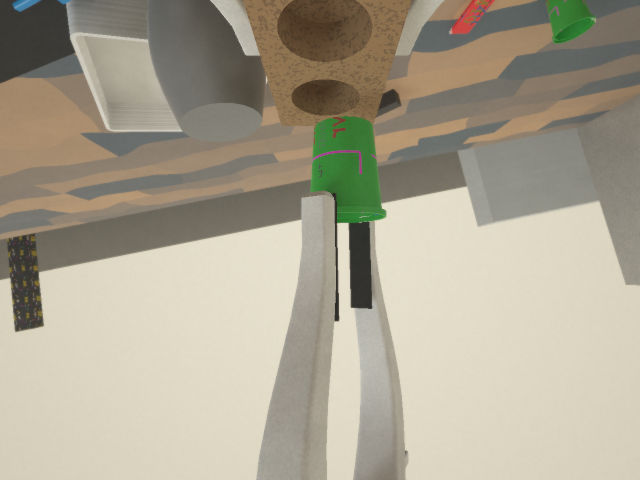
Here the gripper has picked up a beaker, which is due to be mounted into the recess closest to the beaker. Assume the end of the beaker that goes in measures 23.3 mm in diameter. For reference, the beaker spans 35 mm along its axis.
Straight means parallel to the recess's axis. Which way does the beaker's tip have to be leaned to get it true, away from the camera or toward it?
Away

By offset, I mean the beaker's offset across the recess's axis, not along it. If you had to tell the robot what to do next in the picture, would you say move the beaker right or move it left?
I'd say move it left.
